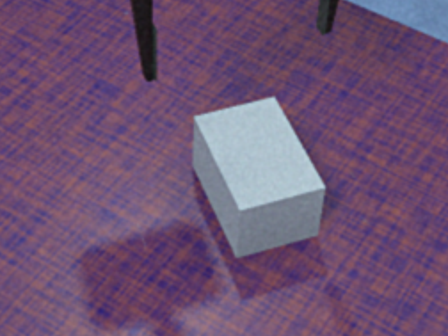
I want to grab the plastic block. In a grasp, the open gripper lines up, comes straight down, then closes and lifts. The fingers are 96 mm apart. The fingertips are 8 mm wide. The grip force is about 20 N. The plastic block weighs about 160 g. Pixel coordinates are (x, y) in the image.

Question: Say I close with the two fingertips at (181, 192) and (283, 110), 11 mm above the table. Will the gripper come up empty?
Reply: Yes
